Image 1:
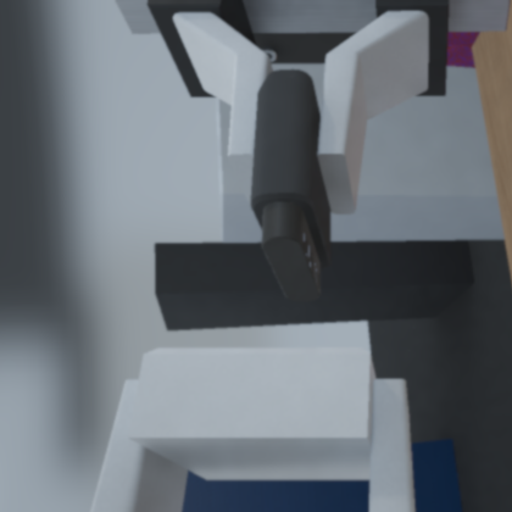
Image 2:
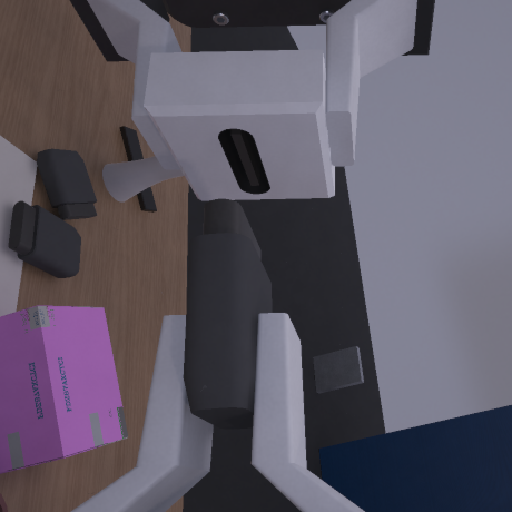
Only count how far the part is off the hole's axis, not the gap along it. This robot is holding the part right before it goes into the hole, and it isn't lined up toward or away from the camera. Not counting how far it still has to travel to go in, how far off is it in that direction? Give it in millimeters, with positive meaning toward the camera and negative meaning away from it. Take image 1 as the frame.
+6.6 mm
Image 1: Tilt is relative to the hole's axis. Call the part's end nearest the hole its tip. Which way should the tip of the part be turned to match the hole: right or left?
Left
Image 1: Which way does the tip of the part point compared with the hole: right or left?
Right
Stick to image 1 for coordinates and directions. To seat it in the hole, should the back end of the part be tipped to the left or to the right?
right
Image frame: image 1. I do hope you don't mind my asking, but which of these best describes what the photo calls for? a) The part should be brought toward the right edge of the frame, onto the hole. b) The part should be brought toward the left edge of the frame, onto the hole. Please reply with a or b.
a
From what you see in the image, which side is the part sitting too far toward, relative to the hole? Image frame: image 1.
The left
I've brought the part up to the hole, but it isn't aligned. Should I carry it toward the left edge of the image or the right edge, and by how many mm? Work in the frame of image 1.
The right edge, 1.5 mm
